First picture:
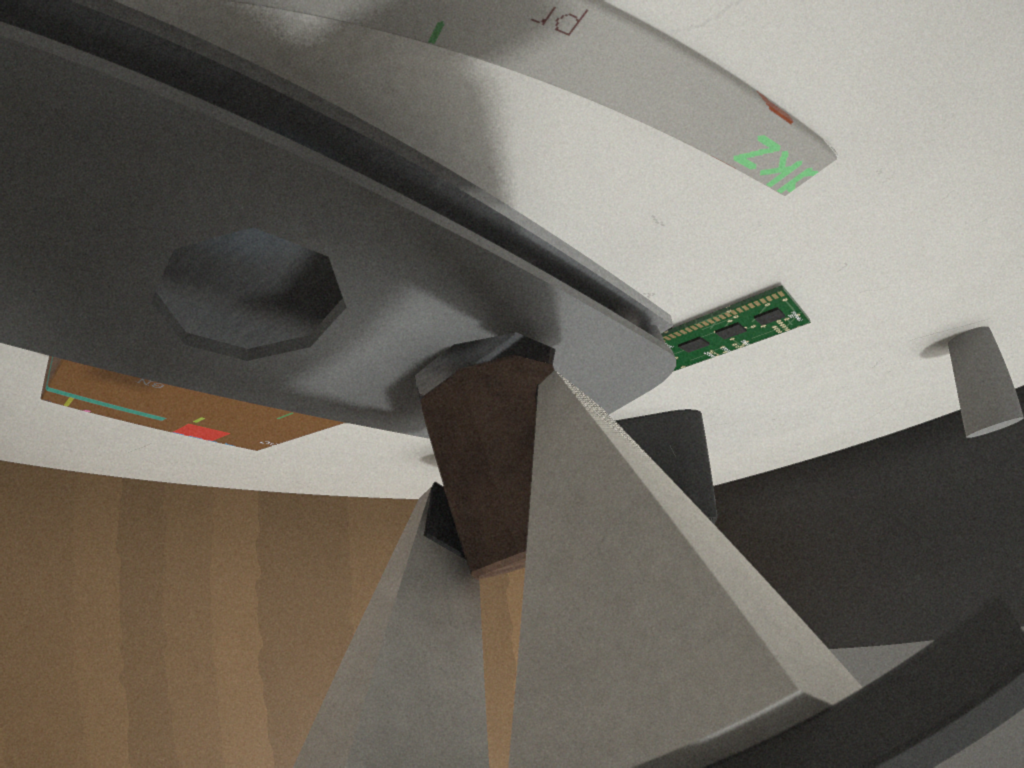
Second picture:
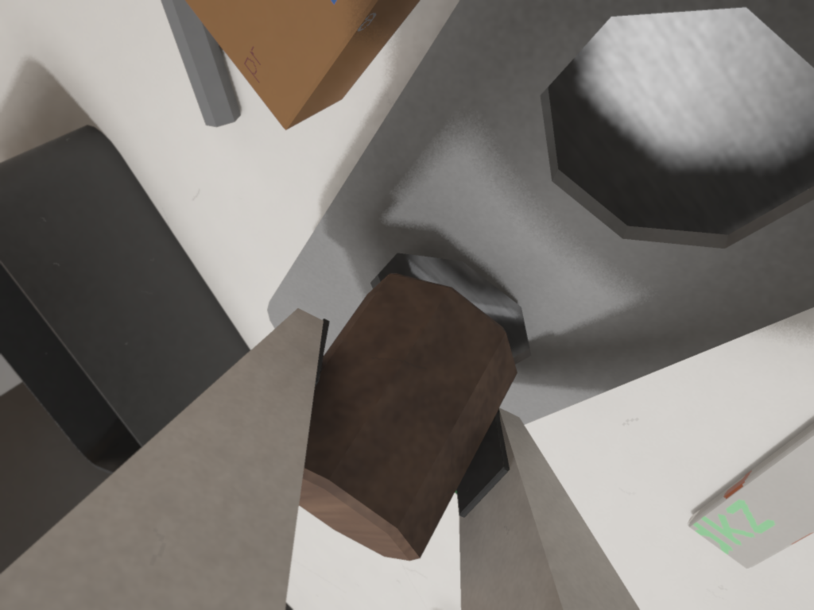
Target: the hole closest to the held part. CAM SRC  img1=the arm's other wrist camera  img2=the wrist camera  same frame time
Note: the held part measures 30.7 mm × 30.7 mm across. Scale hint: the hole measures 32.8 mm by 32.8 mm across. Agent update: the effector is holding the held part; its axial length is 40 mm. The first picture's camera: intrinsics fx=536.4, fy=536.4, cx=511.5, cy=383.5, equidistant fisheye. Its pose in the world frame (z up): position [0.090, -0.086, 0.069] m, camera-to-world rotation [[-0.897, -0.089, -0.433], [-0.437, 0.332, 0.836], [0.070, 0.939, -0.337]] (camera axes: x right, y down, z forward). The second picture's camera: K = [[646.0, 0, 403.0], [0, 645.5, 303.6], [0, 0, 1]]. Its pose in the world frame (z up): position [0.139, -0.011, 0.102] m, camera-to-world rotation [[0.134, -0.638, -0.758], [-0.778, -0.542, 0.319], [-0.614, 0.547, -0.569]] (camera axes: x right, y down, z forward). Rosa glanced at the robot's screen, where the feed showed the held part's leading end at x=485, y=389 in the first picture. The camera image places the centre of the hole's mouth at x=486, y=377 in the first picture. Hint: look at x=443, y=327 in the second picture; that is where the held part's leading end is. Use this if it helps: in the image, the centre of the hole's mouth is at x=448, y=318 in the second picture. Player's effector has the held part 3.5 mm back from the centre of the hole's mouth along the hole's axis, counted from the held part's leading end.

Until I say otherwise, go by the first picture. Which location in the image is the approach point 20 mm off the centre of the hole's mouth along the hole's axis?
x=505, y=454
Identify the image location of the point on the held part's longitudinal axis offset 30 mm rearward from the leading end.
x=527, y=512
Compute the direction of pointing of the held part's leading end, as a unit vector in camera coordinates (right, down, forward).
[-0.31, -0.87, 0.38]
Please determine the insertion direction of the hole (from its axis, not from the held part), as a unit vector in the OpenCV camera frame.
[-0.24, -0.85, 0.47]
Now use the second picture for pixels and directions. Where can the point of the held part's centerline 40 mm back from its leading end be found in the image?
x=331, y=509
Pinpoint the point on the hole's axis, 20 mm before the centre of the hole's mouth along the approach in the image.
x=403, y=396
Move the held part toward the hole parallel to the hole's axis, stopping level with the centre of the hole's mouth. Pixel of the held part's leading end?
x=450, y=315
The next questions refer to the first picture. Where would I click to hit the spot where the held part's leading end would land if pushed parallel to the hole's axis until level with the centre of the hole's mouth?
x=482, y=376
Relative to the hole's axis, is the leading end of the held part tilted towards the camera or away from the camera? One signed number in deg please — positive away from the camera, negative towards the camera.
-5
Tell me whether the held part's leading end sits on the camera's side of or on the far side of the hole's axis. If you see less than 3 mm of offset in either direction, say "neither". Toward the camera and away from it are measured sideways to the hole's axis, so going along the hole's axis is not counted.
neither
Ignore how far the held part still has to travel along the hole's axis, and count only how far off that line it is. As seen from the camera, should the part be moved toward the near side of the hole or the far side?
far
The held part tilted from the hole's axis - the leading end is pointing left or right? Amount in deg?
Left, 4°
